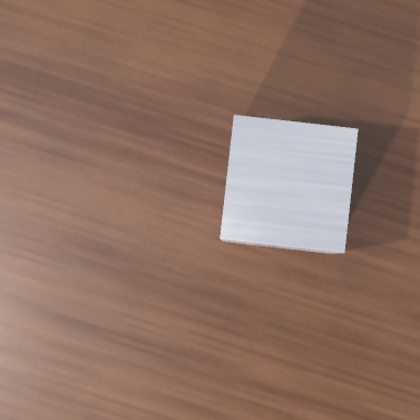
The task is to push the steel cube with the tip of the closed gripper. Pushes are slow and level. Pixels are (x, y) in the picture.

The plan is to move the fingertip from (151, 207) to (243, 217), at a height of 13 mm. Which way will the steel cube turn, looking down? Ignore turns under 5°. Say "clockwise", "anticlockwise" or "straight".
anticlockwise
